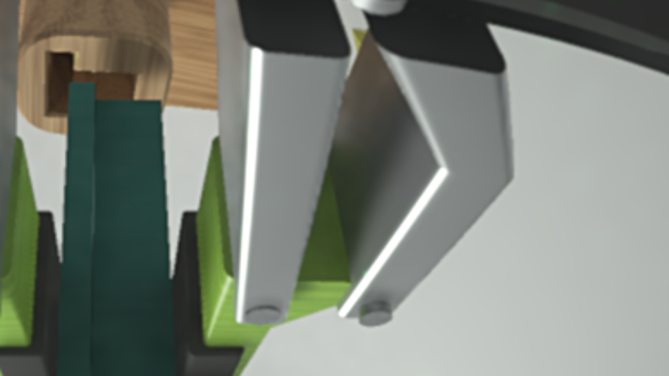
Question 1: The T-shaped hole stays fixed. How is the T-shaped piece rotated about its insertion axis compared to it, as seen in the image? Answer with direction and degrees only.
counterclockwise 6 degrees
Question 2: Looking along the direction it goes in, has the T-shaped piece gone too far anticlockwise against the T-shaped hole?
Yes
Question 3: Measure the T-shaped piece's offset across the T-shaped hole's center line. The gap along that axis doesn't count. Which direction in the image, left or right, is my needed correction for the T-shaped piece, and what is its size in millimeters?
Left, 5.8 mm
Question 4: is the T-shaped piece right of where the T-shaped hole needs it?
yes
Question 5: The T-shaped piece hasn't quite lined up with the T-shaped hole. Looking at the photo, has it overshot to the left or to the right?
It has overshot to the right.
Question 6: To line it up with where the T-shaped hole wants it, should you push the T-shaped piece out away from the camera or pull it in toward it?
Pull in
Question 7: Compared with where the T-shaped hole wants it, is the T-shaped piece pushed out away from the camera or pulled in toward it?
Pushed out
